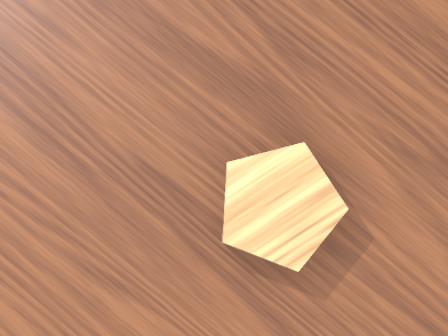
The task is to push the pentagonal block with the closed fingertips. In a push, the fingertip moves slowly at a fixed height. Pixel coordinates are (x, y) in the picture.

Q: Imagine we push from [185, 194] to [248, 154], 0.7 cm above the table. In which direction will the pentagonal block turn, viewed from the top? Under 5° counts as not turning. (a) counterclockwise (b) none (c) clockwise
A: c
